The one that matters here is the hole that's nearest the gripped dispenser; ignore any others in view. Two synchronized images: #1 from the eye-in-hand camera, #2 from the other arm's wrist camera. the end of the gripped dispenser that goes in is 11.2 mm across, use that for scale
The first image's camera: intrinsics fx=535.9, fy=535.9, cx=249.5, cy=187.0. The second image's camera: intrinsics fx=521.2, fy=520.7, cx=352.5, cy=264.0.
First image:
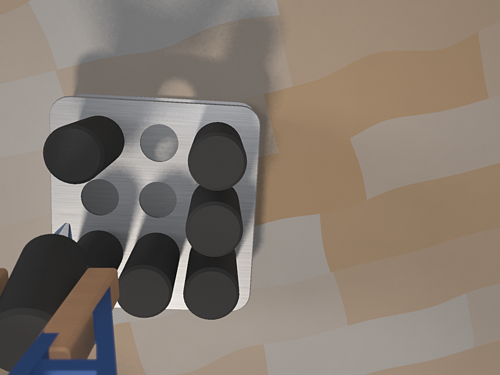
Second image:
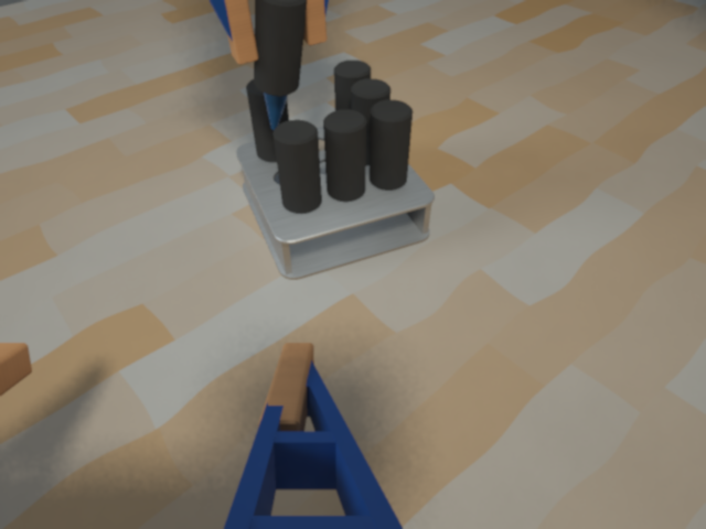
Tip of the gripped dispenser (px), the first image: [66, 225]
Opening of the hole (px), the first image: [99, 197]
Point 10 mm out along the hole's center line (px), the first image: [93, 203]
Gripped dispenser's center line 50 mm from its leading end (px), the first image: [32, 323]
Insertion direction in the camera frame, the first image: [-0.06, -0.21, 0.98]
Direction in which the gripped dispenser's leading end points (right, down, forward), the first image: [-0.16, -0.38, 0.91]
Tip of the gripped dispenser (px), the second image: [274, 128]
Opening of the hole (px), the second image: [287, 176]
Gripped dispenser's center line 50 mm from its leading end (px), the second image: [280, 12]
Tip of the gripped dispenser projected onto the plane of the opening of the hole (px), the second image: [280, 182]
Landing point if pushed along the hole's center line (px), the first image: [88, 204]
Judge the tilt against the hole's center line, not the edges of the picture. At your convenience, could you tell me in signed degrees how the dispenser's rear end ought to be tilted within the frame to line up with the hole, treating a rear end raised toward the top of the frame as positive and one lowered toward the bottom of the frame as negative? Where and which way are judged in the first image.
+10°
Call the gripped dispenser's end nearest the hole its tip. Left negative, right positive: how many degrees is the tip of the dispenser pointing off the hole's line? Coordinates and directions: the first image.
-6°
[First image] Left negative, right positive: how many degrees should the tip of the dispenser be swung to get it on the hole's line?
6°
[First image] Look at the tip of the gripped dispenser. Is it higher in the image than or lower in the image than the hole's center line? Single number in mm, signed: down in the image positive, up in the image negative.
2.6
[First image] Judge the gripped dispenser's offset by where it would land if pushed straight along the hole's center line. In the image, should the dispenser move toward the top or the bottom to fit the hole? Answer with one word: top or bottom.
top
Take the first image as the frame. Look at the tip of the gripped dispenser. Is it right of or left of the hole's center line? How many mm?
Left, 4.4 mm
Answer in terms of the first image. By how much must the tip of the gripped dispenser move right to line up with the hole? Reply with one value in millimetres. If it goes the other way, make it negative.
4.4
